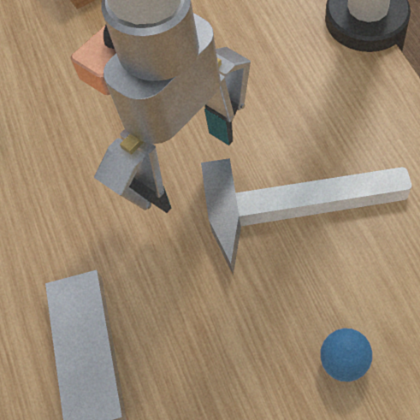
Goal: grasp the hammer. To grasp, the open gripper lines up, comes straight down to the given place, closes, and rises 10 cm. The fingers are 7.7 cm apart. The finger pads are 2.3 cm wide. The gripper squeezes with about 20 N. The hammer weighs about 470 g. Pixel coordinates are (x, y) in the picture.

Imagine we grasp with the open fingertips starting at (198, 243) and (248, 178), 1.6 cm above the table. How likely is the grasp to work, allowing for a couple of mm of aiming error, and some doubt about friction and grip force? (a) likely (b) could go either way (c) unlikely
b
